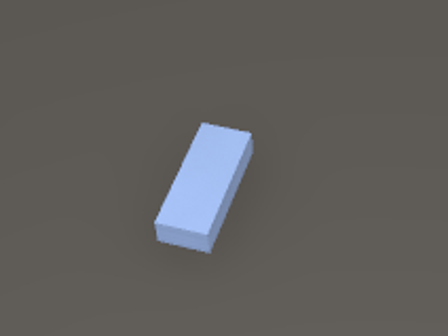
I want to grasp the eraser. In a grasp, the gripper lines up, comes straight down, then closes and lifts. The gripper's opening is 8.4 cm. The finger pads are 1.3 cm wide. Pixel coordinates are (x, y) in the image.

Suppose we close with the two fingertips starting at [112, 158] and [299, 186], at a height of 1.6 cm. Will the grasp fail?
Yes
